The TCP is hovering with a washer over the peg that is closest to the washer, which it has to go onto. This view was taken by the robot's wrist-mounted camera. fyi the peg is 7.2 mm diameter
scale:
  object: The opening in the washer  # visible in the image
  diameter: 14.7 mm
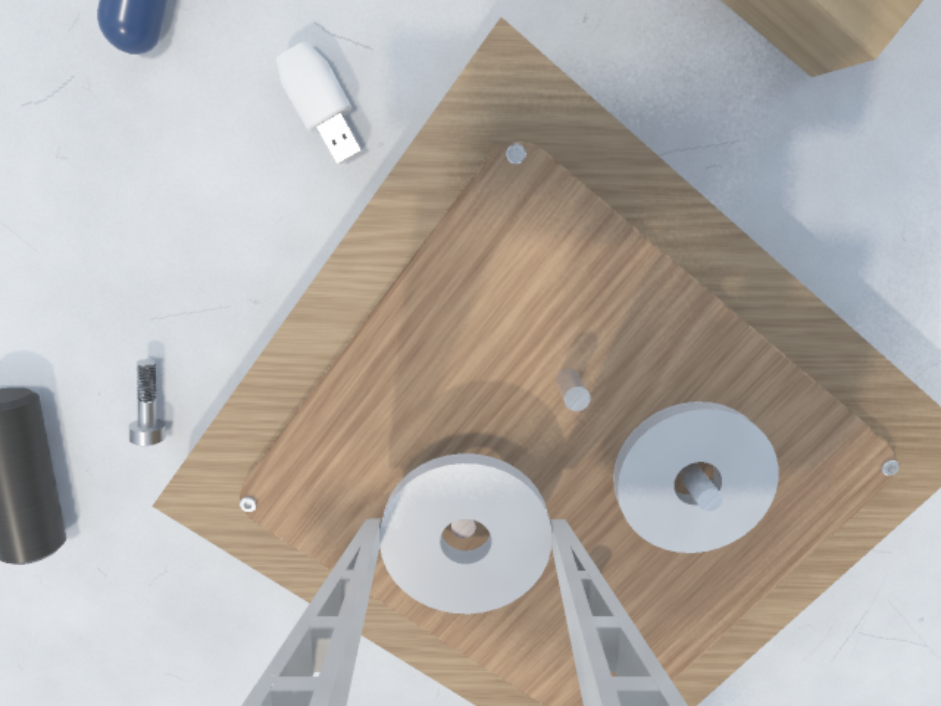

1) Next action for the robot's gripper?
It's lined up and straight, so guide it straight on.
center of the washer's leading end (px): x=465, y=528
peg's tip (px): x=463, y=527
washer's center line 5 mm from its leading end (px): x=465, y=538
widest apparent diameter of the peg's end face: 24 px
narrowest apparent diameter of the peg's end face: 21 px
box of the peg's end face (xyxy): [451, 516, 475, 538]
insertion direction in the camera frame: [-0.01, -0.29, 0.96]
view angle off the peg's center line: 33°
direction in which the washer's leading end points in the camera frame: [-0.01, -0.29, 0.96]

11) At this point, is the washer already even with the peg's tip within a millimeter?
yes
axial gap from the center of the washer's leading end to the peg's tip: 0.0 cm
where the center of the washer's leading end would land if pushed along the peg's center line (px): x=465, y=528
